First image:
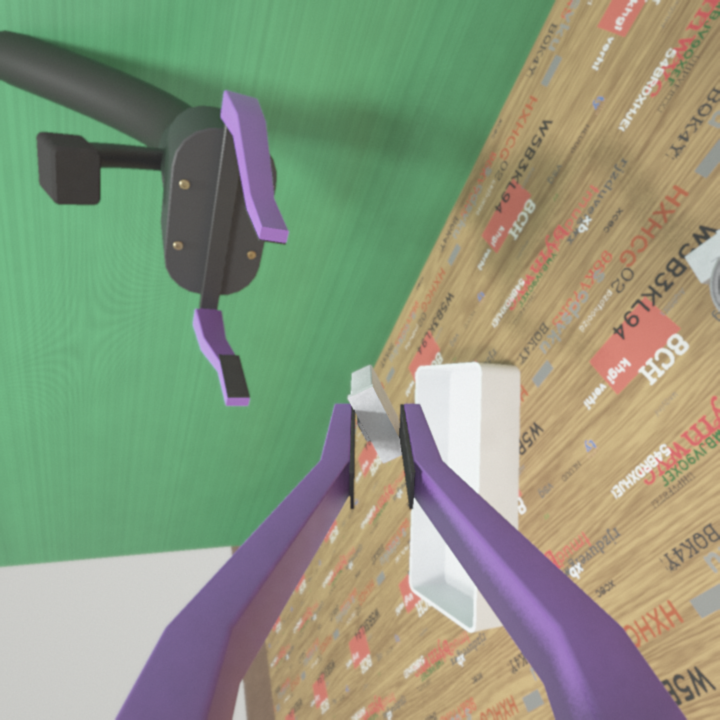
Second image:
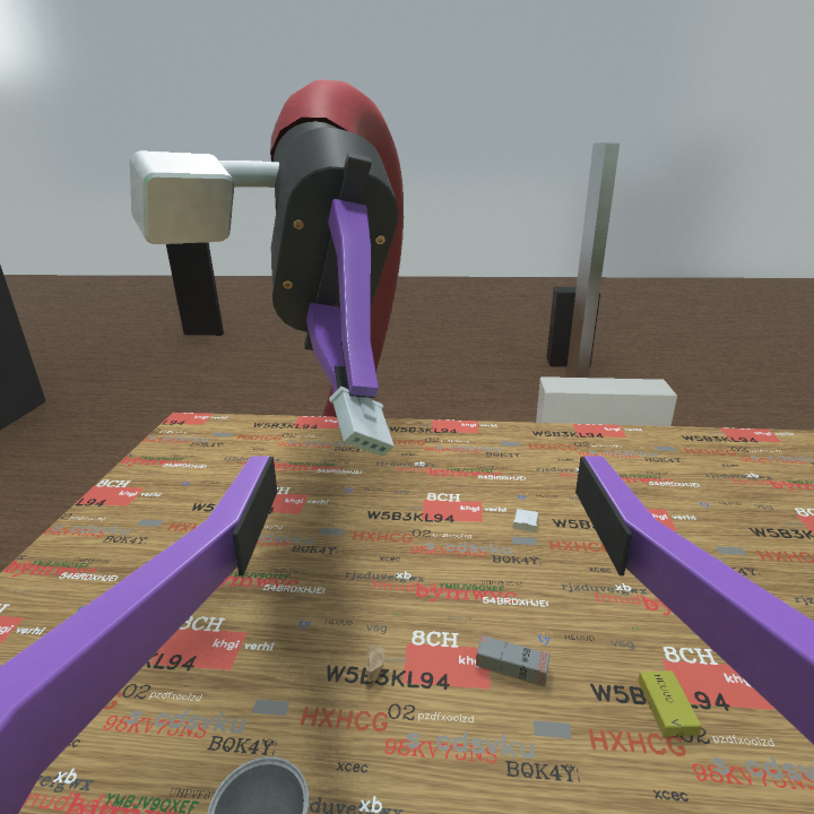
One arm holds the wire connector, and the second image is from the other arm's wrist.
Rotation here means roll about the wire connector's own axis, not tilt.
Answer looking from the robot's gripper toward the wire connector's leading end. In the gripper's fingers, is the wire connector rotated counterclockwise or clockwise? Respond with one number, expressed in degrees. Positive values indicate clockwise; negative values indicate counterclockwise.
-26
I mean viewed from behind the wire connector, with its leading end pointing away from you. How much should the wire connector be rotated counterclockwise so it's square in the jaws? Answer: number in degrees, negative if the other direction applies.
-26
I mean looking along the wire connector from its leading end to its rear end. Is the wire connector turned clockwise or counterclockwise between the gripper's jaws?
Clockwise
